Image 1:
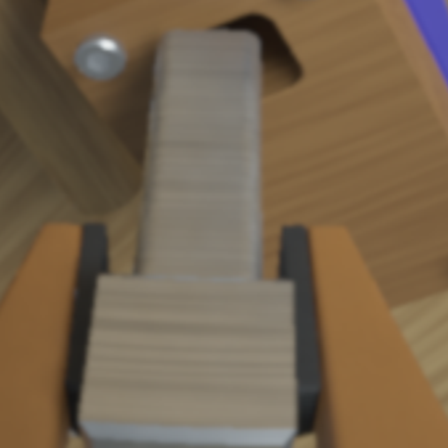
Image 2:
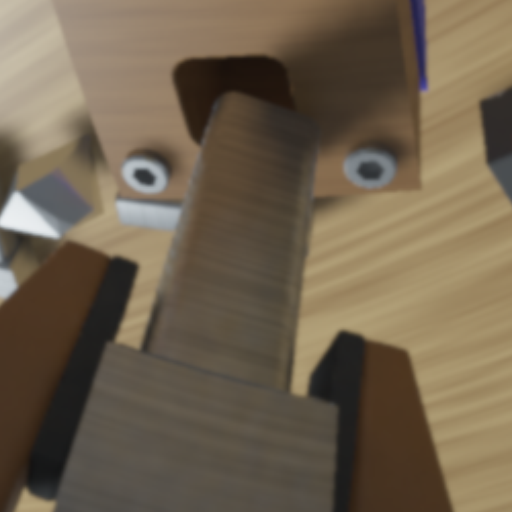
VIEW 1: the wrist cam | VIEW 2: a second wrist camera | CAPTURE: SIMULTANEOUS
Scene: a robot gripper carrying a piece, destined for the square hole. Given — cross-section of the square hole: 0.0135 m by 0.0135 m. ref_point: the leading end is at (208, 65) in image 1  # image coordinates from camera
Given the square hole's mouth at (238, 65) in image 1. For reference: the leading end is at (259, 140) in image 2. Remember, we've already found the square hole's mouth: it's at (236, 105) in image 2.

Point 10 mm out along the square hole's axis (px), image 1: (240, 118)
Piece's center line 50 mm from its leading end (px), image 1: (189, 426)
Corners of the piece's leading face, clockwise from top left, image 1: (163, 29), (255, 32), (251, 98), (164, 96)
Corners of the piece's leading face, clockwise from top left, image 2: (226, 90), (318, 120), (289, 186), (202, 158)
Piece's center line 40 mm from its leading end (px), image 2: (196, 435)
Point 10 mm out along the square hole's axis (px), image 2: (219, 159)
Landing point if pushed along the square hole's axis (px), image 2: (262, 127)
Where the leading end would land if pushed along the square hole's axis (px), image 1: (209, 52)

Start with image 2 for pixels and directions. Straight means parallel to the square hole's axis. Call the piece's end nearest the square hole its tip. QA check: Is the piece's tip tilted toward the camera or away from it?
The tip is tilted 2° away from the camera.

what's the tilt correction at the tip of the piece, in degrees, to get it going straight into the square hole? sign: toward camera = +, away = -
+2°

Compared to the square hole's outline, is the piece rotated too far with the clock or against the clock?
with

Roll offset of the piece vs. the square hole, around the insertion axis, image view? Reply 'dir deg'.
cw 28

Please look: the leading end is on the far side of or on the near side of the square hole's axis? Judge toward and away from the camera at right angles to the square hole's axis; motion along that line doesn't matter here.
Far side

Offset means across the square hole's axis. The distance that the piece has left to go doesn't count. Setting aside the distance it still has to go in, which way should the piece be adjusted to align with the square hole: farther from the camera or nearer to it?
Nearer

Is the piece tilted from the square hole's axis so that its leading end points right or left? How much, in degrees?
Left, 1°

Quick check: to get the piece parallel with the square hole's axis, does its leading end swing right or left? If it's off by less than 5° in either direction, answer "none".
none

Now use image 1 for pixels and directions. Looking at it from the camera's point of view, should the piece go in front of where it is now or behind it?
behind

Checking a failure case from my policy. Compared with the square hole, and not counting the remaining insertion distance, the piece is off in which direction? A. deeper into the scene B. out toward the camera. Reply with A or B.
B
